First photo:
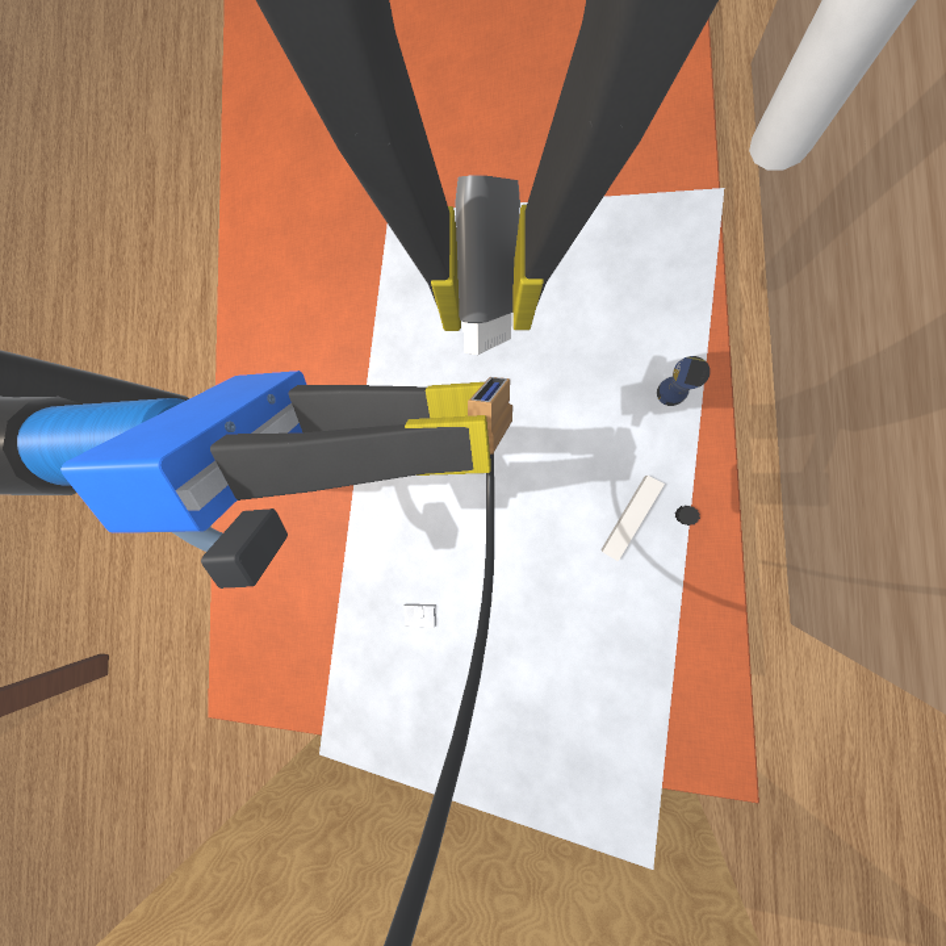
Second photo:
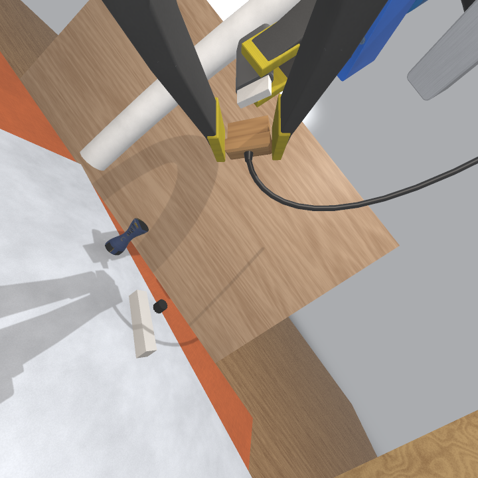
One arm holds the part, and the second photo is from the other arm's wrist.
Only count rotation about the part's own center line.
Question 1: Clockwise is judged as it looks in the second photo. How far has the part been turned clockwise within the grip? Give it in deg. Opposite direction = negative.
-31
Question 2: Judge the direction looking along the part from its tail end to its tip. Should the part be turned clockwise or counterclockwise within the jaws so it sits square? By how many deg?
31 degrees counterclockwise
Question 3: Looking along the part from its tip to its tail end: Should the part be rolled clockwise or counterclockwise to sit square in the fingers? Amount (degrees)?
31 degrees clockwise
